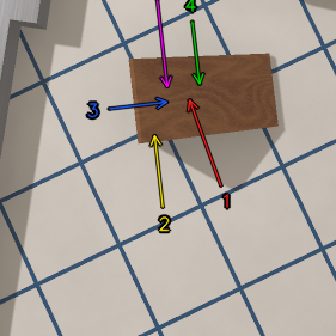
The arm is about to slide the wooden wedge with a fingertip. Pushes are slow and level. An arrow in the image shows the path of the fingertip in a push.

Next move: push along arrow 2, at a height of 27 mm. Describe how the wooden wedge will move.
It slides, and turns clockwise by about 15° (seen from above).
